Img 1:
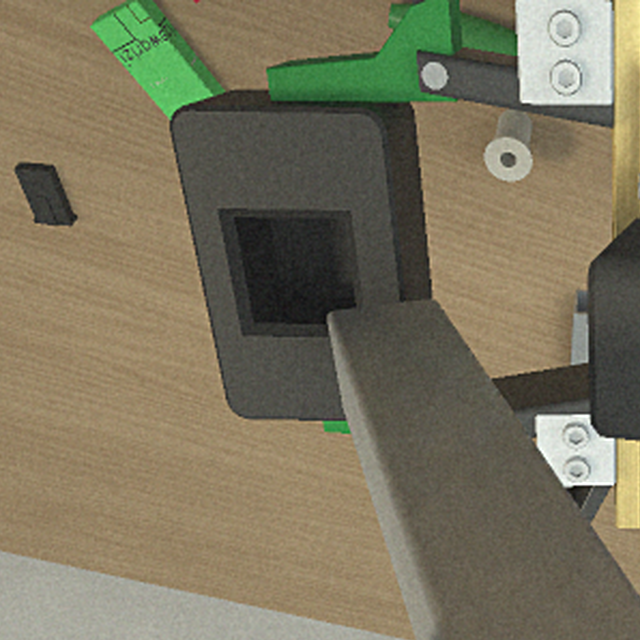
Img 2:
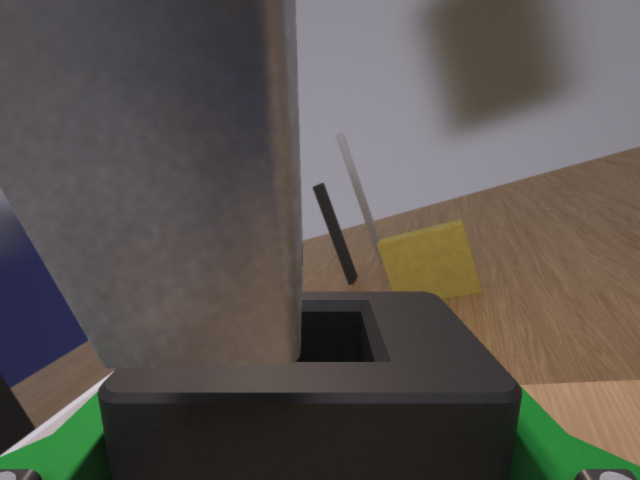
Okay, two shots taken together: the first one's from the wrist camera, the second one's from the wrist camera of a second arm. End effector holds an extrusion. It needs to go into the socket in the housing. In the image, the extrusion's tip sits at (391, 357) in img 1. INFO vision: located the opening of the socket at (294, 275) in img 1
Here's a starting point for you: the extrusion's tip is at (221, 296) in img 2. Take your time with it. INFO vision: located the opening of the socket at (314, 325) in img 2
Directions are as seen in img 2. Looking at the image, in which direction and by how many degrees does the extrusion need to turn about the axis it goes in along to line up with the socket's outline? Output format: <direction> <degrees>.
clockwise 2

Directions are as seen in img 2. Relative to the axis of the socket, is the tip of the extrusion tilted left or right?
Right

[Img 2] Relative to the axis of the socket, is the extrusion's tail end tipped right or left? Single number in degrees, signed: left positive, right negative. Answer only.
3

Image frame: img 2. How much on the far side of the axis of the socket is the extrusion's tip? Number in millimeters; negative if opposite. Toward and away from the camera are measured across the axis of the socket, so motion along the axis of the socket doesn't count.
-18.6

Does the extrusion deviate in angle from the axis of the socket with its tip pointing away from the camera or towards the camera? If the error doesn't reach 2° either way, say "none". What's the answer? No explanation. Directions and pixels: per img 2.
Away

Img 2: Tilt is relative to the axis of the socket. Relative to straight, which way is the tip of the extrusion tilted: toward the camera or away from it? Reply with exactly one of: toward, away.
away

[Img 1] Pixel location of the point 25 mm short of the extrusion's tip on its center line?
(414, 406)

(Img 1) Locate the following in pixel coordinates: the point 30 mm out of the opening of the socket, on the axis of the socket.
(239, 325)

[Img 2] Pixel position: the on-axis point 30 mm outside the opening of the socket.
(313, 166)

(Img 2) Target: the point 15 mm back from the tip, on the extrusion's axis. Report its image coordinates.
(196, 184)

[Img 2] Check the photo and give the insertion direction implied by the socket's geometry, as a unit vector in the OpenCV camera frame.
[0.00, 0.98, 0.22]

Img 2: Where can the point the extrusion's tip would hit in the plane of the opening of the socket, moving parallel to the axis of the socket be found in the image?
(228, 396)

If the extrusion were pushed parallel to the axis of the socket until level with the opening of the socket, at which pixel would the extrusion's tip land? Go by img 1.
(407, 332)
